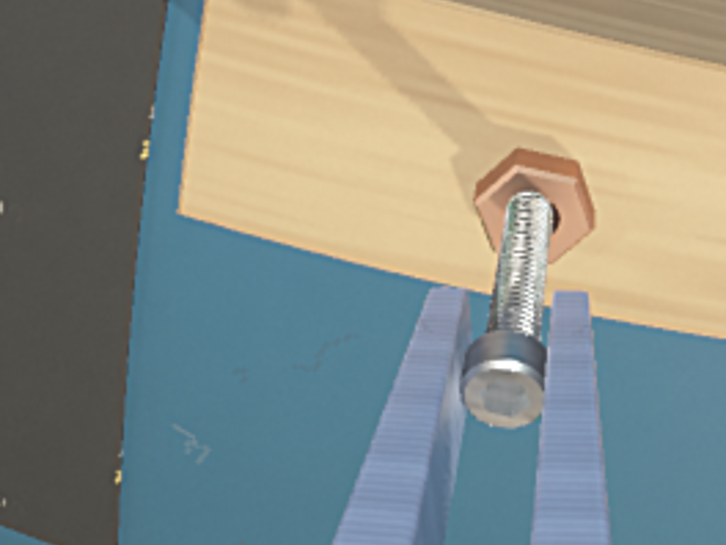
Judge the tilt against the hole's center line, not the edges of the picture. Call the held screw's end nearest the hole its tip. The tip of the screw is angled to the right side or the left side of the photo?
It is angled to the right side.

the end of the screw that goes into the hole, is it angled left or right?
right

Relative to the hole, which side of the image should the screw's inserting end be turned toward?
Left

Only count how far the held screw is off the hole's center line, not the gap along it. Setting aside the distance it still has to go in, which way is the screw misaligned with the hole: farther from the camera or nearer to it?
Nearer

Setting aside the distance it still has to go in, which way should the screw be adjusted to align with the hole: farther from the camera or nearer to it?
Farther
